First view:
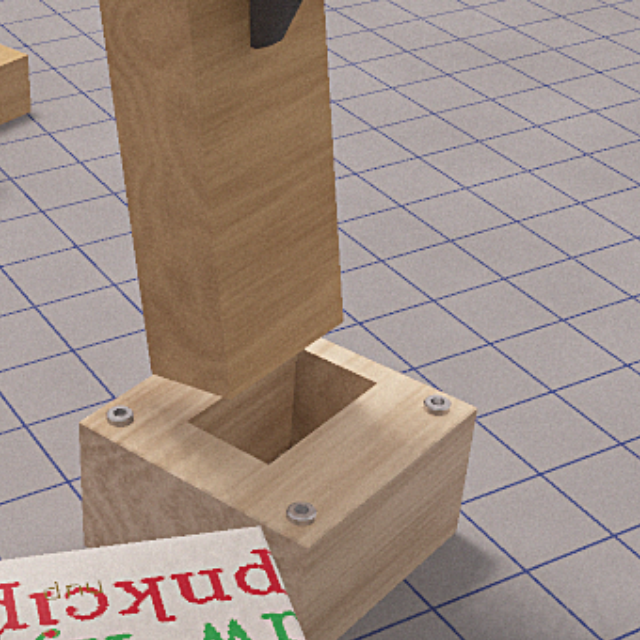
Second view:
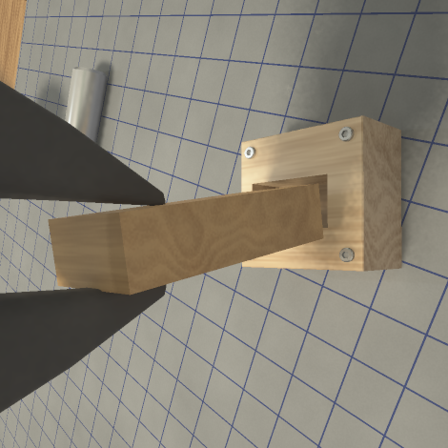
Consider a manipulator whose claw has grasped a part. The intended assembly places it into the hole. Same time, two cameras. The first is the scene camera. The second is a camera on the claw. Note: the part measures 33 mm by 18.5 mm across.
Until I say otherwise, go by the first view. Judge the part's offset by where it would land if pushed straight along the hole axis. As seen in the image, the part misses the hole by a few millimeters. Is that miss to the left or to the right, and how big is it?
To the left, 7.0 mm
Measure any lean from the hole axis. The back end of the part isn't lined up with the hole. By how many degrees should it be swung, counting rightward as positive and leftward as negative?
+8°
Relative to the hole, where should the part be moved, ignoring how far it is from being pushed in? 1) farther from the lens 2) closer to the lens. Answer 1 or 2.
1
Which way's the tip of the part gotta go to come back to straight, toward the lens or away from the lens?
Away
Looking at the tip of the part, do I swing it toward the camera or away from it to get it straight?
Away
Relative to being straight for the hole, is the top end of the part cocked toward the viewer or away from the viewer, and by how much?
Away from the viewer, 6°
